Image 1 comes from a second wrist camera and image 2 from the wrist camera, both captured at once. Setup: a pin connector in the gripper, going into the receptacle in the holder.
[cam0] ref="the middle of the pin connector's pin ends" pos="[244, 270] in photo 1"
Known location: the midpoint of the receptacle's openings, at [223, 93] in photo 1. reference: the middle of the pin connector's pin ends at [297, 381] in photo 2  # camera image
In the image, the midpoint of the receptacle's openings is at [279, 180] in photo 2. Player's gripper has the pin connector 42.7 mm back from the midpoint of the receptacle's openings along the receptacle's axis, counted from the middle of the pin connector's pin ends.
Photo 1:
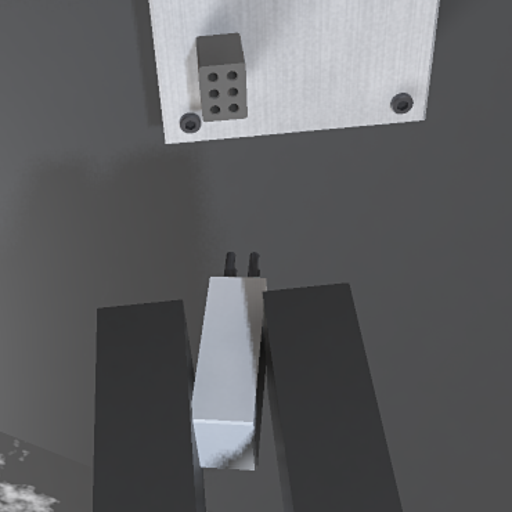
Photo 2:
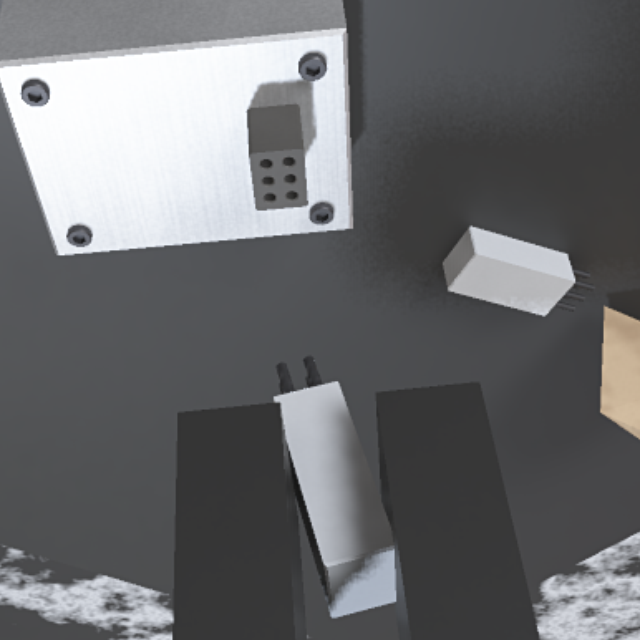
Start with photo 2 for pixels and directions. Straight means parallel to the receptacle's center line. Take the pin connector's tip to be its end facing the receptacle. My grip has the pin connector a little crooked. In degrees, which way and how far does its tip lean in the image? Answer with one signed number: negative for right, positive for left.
10°
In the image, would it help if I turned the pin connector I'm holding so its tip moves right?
Yes
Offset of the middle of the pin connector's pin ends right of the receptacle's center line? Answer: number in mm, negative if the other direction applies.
0.3
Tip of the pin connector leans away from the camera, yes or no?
Yes
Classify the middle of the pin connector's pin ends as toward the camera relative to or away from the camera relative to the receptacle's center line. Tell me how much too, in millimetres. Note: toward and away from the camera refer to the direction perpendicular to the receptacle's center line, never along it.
Toward, 4.1 mm
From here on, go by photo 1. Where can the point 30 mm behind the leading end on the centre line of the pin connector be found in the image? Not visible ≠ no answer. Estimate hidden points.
[224, 442]
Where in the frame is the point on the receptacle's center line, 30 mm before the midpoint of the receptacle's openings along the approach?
[238, 196]
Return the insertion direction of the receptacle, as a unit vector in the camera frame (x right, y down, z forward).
[-0.04, -0.68, 0.73]
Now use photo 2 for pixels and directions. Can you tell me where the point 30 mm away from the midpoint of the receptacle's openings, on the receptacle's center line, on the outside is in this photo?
[290, 326]
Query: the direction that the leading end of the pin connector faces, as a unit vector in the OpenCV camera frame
[-0.23, -0.70, 0.68]
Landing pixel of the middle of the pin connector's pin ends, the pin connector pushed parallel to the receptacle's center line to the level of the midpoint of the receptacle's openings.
[279, 160]
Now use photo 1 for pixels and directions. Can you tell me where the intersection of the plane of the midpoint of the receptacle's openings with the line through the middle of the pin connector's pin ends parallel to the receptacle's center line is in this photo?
[222, 112]
